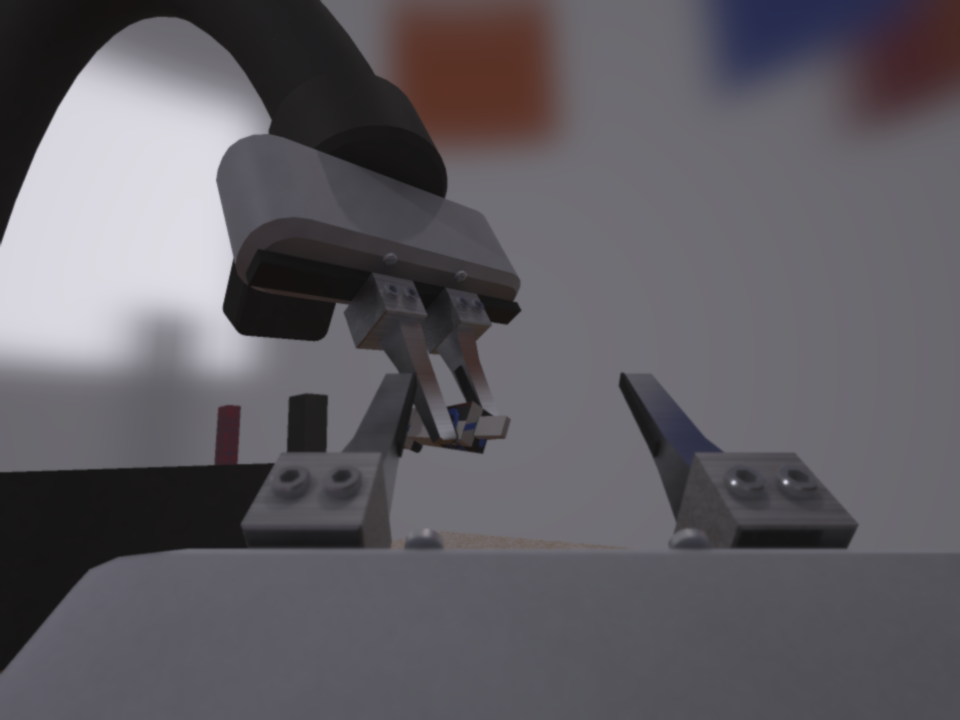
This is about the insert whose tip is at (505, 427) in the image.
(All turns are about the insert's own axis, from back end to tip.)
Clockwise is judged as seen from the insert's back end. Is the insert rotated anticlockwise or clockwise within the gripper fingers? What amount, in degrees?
anticlockwise, 28 degrees
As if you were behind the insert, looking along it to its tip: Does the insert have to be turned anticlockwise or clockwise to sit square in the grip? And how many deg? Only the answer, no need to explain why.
clockwise, 28 degrees
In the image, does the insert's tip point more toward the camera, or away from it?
toward
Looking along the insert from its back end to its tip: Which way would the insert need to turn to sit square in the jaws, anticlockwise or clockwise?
clockwise
